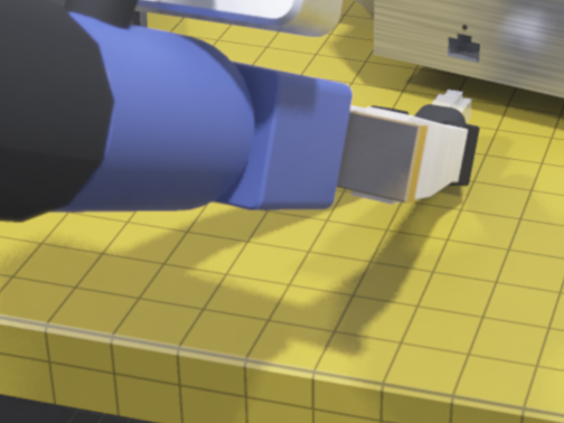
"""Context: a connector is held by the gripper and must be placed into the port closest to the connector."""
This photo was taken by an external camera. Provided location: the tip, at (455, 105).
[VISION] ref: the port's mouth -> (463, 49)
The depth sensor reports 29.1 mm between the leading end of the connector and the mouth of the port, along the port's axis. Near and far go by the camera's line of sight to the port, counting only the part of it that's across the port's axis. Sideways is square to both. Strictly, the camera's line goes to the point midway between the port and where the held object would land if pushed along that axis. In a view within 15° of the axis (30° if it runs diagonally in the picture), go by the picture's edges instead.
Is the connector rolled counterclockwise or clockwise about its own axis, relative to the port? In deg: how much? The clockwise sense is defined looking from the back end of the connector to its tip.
counterclockwise, 2°
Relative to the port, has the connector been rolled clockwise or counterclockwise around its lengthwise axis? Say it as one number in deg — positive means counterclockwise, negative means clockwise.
2
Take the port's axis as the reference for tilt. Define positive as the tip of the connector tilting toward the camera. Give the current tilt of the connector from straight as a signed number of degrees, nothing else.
-4
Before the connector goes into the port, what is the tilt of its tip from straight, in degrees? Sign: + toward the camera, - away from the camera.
-4°
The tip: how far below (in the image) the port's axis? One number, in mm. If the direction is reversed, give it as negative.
12
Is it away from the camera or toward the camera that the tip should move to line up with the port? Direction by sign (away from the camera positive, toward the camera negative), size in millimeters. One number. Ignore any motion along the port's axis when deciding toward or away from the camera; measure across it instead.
0
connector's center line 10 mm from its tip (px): (446, 116)
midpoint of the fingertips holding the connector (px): (428, 146)
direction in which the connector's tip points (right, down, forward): [0.29, -0.54, 0.79]
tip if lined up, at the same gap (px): (431, 80)
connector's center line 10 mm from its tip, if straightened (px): (444, 117)
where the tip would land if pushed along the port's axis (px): (486, 73)
